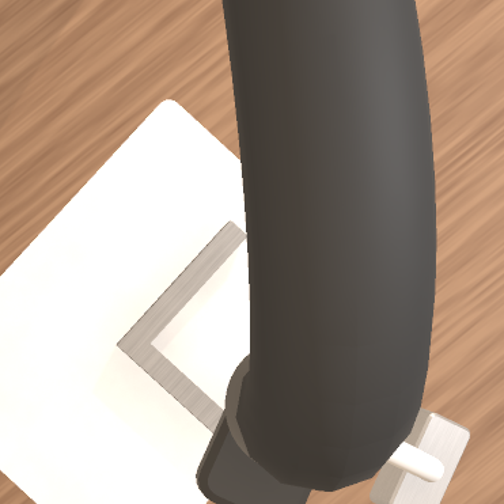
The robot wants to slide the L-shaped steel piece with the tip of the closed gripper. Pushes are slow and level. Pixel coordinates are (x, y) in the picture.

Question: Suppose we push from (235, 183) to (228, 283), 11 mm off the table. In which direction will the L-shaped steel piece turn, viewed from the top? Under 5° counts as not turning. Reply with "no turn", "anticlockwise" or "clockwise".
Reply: clockwise

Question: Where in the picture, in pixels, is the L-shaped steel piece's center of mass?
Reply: (182, 332)

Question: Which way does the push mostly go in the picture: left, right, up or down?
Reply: down
